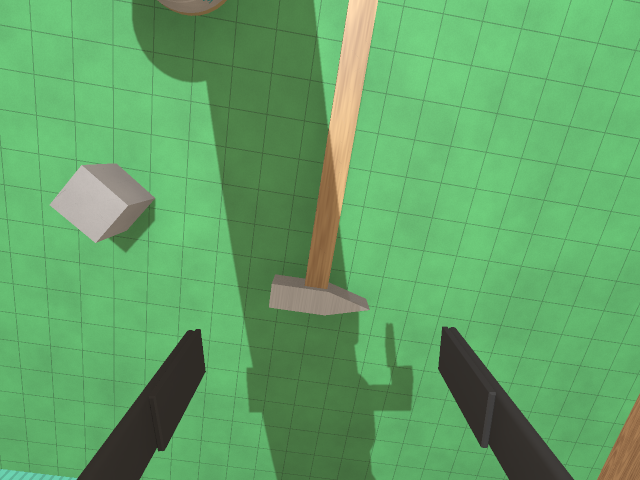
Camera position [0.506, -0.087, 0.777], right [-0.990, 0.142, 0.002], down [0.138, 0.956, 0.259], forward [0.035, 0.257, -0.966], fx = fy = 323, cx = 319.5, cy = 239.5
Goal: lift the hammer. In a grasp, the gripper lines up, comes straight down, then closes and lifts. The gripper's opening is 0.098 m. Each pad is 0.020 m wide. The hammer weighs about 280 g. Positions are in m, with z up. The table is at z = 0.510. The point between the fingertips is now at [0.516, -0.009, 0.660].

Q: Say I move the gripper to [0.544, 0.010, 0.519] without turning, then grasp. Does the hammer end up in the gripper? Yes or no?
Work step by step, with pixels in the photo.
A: Open fingertips: [233, 277] and [347, 276]
Their height above the table: 0.009 m
Way in: clear.
The fingers overlap it by 0.013 m from their tips.
Width at the pads: 0.048 m
Once gripped, the pads press on it about 10° from head-on.
Weight: about 280 g
Center of mass: [314, 277], 0.008 m horizontally from the middle of where it's gripped
The pads can hold that.
Answer: Yes
